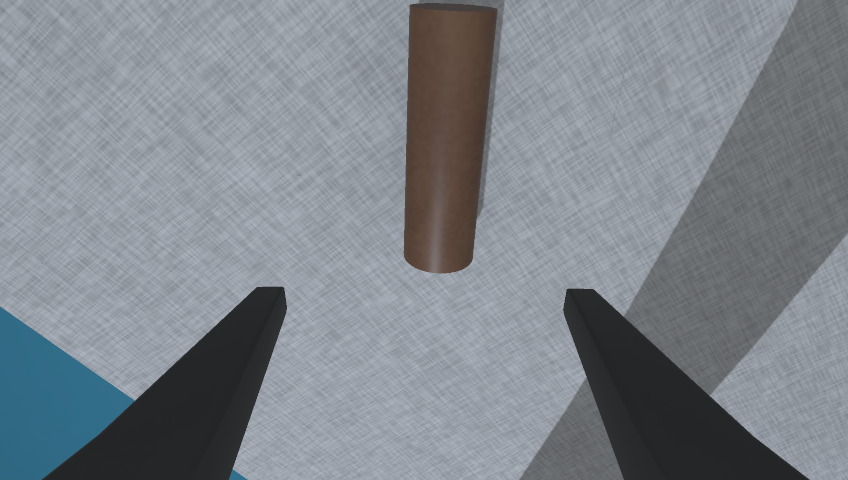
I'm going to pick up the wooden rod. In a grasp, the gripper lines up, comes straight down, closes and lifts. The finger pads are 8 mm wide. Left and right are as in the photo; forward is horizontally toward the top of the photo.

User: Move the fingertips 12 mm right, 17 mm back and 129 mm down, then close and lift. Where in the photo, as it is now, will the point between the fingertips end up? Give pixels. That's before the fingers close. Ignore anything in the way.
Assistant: [448, 163]

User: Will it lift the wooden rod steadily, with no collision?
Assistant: No.

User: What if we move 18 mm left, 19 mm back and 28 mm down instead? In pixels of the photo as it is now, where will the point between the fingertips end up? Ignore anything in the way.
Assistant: [363, 295]

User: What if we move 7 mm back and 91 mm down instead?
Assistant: [423, 174]
